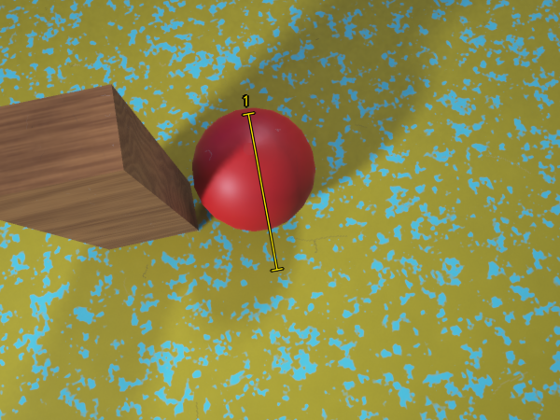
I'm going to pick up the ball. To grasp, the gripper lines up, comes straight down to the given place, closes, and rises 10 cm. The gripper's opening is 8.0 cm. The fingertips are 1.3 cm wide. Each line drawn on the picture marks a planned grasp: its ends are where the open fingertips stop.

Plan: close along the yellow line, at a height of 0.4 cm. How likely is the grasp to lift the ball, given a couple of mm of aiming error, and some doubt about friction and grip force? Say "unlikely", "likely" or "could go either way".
likely
